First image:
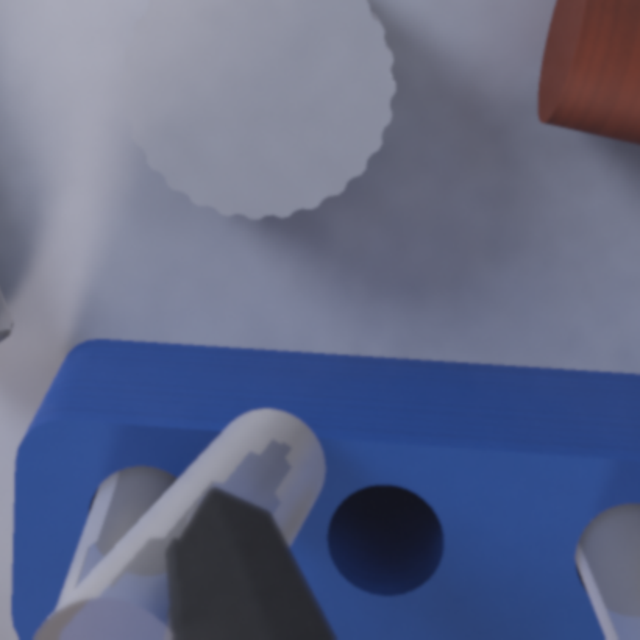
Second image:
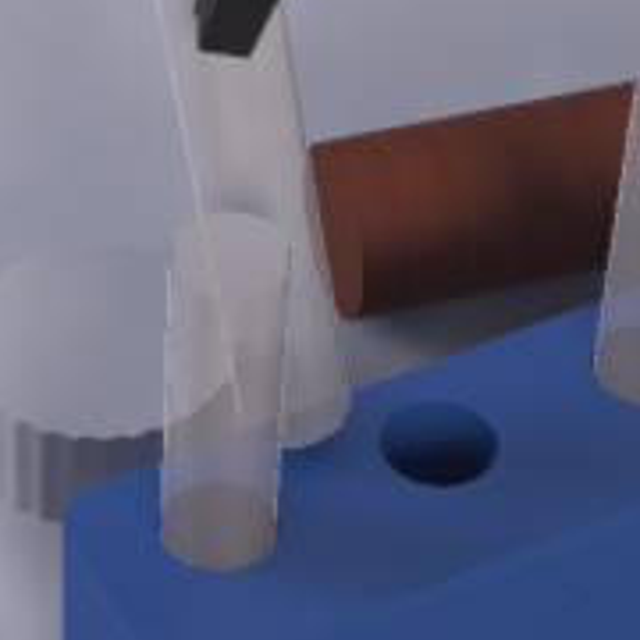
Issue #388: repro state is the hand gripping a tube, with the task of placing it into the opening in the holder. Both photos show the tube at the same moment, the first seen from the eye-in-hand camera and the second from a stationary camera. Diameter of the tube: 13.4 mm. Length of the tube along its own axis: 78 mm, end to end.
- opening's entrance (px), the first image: [385, 540]
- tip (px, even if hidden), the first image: [271, 463]
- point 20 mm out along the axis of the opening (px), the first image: [393, 611]
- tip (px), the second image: [295, 412]
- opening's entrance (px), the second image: [438, 443]
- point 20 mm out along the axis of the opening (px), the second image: [451, 322]
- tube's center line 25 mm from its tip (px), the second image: [266, 253]
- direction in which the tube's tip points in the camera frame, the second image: [0.17, 0.69, 0.70]
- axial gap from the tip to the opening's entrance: 3.0 mm
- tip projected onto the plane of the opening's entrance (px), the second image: [294, 429]
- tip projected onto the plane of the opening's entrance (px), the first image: [271, 454]

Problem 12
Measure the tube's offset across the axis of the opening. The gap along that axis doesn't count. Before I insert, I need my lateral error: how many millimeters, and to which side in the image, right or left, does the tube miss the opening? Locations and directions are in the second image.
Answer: 17.2 mm, left

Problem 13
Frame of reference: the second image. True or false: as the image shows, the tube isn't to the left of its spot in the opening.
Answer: False

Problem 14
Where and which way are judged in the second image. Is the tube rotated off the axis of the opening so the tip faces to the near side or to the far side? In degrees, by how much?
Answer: 1.3° to the near side

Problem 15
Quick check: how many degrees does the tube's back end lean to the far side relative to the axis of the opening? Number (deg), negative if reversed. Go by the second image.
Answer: 1.3

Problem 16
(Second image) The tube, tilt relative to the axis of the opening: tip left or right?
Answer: right

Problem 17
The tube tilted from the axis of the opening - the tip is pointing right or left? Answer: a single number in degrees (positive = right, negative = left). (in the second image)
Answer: 10.3
